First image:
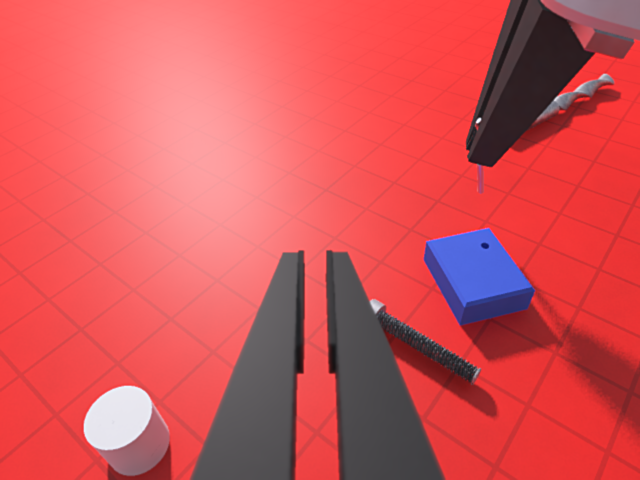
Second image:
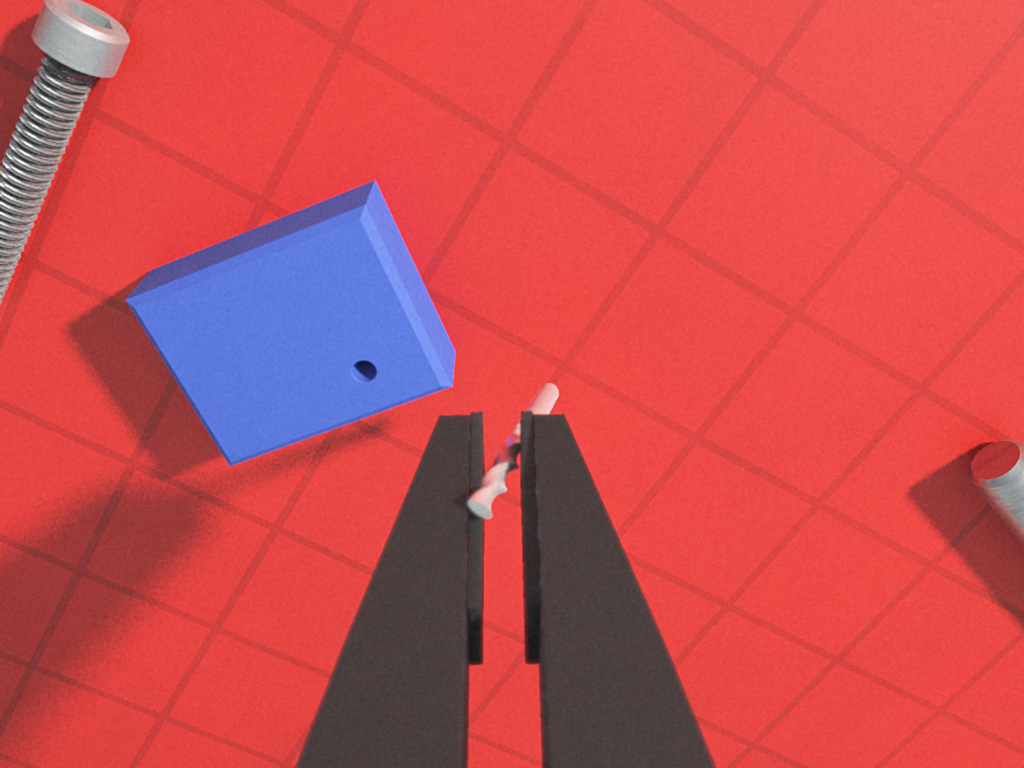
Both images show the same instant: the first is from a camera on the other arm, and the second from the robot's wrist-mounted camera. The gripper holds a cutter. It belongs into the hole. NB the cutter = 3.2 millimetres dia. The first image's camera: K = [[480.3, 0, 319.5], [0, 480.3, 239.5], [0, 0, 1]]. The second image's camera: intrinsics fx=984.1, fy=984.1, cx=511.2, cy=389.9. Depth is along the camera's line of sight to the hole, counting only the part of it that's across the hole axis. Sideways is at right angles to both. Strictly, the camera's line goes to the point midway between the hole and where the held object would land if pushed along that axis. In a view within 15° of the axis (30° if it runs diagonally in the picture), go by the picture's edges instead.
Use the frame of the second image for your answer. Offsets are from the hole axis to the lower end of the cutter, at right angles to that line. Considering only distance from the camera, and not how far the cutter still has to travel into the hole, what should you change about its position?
Move it farther from the camera
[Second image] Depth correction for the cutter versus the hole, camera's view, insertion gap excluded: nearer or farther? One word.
farther
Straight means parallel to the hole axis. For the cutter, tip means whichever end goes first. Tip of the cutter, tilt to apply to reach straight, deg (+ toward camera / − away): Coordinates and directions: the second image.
11°
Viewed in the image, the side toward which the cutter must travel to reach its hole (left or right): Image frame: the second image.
Left
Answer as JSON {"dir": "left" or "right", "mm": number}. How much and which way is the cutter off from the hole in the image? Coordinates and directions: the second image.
{"dir": "right", "mm": 30.4}
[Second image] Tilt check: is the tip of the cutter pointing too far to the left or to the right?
right
